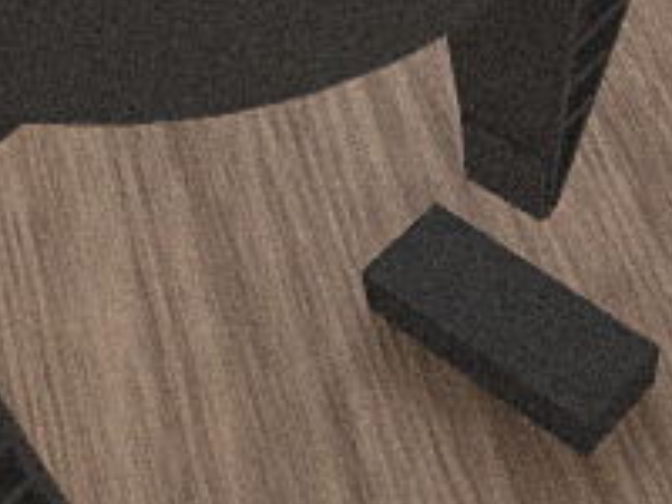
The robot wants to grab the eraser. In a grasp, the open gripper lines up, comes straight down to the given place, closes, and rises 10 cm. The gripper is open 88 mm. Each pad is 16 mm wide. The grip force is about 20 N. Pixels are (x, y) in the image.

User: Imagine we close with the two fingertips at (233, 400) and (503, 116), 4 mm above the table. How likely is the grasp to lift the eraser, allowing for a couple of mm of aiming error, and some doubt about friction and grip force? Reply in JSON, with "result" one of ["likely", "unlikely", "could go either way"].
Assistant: {"result": "could go either way"}
